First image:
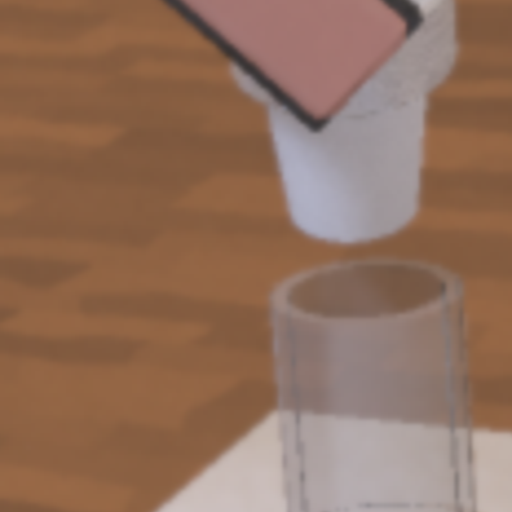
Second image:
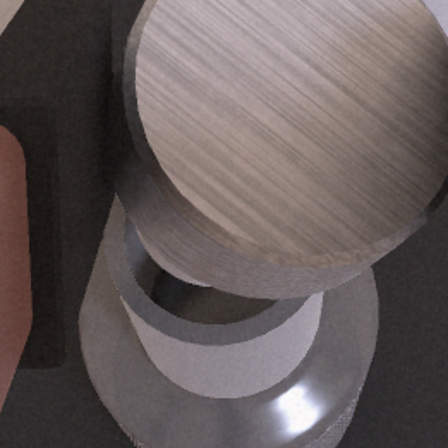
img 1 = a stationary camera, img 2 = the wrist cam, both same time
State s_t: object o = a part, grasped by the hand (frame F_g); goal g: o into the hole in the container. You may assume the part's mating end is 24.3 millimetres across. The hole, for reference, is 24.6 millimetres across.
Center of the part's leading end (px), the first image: (353, 206)
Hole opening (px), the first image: (366, 291)
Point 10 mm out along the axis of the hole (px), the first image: (362, 229)
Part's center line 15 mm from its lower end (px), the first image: (348, 123)
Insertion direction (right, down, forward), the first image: [0.07, 0.97, 0.23]
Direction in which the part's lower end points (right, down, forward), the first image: [0.06, 0.88, 0.47]
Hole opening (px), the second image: (217, 230)
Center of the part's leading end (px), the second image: (212, 206)
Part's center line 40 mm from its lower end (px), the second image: (301, 89)
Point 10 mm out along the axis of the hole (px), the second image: (214, 207)
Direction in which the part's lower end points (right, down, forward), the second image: [-0.28, 0.43, 0.86]
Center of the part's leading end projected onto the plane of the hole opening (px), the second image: (217, 237)
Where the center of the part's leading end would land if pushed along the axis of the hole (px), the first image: (359, 291)

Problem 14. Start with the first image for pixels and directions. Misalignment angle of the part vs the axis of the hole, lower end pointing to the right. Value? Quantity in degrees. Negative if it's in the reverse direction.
0

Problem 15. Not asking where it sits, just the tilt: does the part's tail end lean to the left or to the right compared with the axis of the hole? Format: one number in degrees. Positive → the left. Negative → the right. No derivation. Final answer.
0

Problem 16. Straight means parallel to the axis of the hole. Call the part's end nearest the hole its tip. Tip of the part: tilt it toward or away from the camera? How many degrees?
Toward, 15°

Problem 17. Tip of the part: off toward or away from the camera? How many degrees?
Away, 15°

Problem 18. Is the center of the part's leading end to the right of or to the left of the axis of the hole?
Left

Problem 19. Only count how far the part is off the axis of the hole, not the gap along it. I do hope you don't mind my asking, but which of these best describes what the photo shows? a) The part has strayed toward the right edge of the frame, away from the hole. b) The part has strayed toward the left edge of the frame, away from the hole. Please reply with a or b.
b
